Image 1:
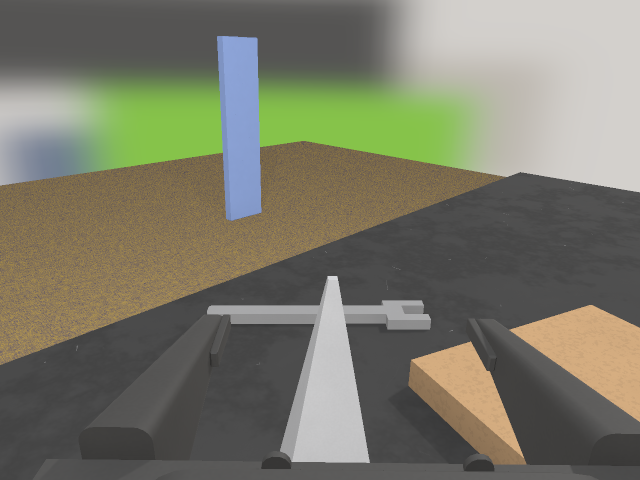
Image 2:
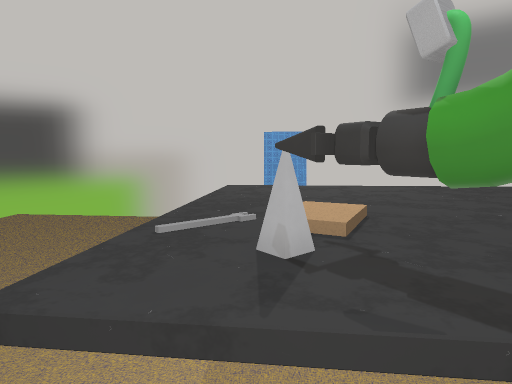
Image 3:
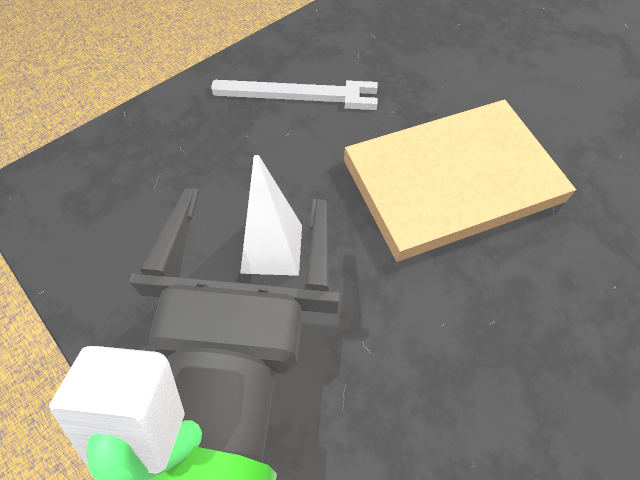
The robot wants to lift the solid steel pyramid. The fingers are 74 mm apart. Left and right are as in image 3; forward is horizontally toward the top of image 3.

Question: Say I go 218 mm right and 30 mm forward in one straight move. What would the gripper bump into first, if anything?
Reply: Nothing
